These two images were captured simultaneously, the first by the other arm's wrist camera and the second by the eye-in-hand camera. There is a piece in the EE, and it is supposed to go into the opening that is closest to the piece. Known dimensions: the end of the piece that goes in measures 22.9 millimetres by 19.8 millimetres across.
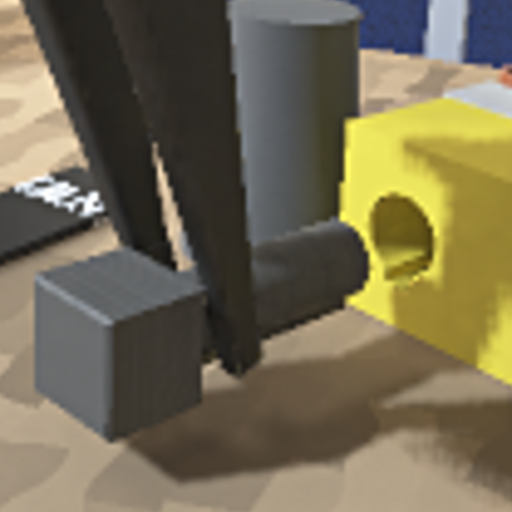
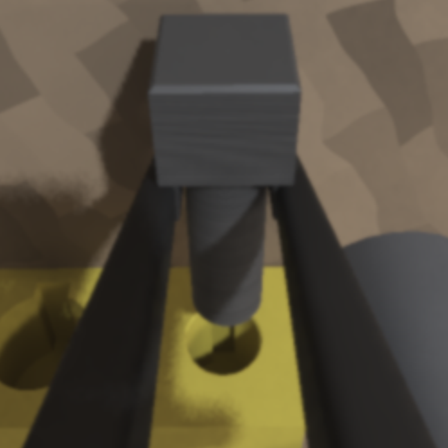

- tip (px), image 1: [345, 256]
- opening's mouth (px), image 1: [400, 237]
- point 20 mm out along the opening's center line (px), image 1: [349, 255]
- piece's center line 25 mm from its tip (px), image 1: [273, 282]
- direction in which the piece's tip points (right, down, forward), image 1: [0.70, -0.15, 0.70]
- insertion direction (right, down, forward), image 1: [0.70, -0.14, 0.70]
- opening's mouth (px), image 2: [223, 338]
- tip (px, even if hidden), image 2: [226, 297]
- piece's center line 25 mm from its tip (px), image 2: [226, 240]
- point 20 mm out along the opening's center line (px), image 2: [222, 299]
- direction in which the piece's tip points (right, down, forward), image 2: [0.01, 0.78, 0.63]
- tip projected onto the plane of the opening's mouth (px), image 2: [227, 336]
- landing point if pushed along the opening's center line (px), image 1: [397, 237]

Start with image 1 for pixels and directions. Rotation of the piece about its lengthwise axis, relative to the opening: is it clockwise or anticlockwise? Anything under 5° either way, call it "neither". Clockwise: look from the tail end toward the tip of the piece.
neither

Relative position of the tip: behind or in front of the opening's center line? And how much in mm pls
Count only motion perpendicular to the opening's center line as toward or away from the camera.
1.4 mm behind
